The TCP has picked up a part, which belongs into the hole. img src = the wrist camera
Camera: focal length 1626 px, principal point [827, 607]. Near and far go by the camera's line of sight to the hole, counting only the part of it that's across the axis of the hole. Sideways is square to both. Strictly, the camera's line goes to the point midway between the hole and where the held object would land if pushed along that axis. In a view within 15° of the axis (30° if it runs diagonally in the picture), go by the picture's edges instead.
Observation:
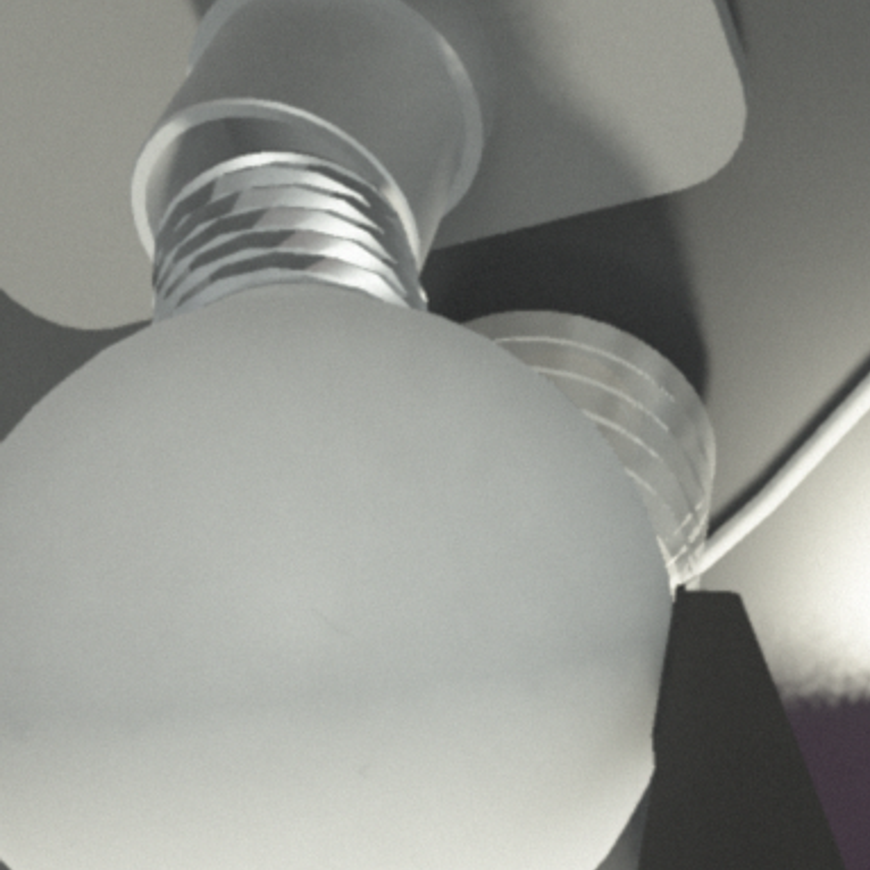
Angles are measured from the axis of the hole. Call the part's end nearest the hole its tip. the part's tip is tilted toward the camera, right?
no

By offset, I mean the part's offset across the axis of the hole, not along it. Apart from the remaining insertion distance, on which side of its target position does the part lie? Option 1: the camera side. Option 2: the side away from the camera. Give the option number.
1

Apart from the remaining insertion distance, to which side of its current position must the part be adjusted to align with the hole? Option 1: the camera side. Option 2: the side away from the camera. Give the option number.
2

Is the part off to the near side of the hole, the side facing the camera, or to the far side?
near

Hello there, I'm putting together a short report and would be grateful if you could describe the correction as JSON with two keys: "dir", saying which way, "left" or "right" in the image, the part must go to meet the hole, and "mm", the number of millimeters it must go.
{"dir": "left", "mm": 2.1}

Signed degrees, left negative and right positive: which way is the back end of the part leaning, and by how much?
+15°

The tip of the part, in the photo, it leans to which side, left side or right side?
left
